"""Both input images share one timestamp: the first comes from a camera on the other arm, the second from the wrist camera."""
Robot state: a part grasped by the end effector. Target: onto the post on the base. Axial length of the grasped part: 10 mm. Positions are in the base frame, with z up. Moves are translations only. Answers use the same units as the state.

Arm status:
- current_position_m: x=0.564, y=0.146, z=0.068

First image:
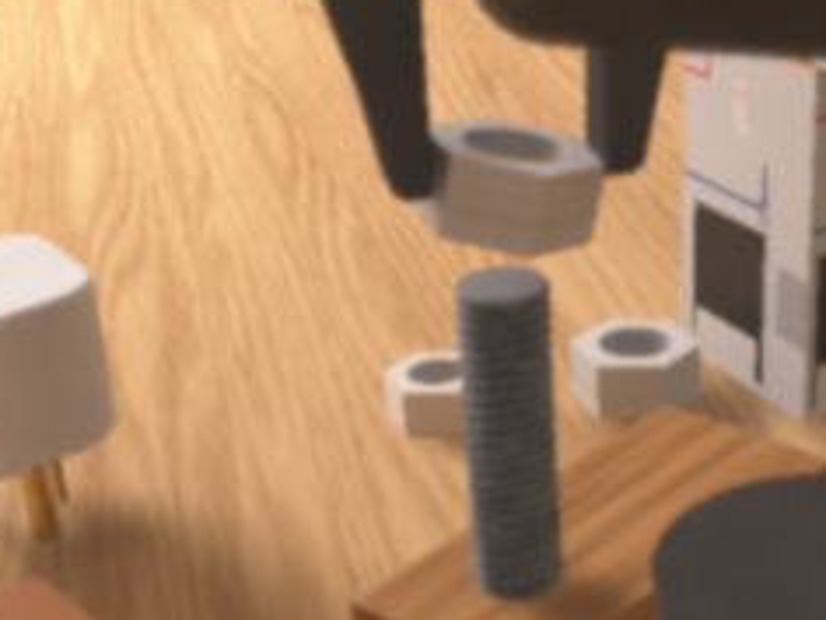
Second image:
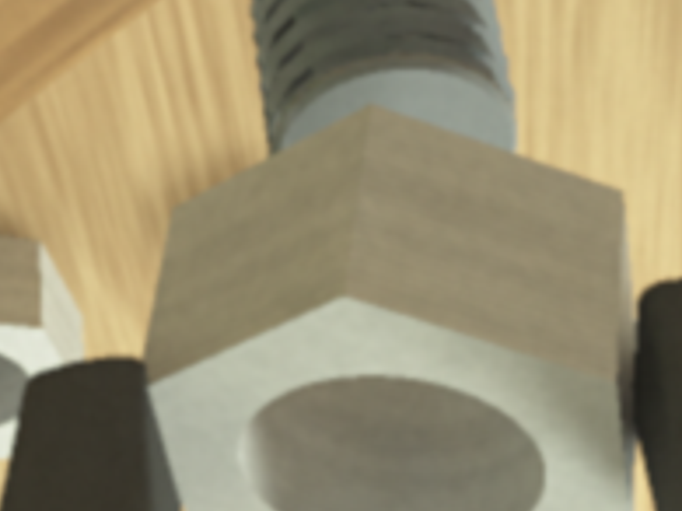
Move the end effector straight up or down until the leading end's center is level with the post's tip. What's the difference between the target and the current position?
x=0.000, y=0.000, z=-0.007
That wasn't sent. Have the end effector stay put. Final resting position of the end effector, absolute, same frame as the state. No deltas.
x=0.564, y=0.146, z=0.068
